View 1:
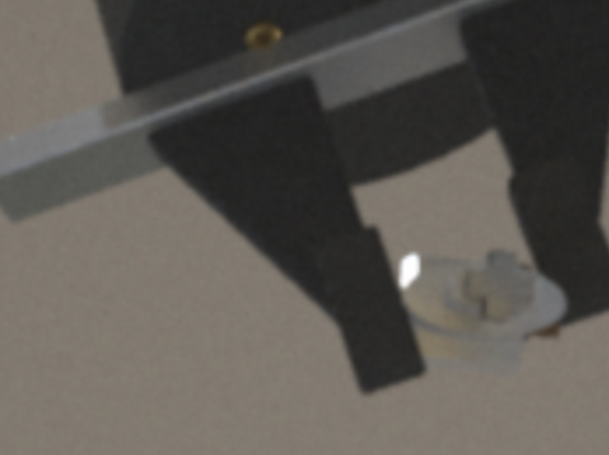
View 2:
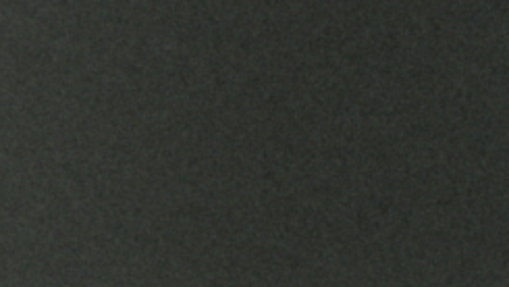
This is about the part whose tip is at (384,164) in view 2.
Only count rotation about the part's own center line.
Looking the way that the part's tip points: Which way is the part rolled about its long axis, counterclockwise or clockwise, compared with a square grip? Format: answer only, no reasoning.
counterclockwise
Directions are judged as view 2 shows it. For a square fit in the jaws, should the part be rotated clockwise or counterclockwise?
clockwise
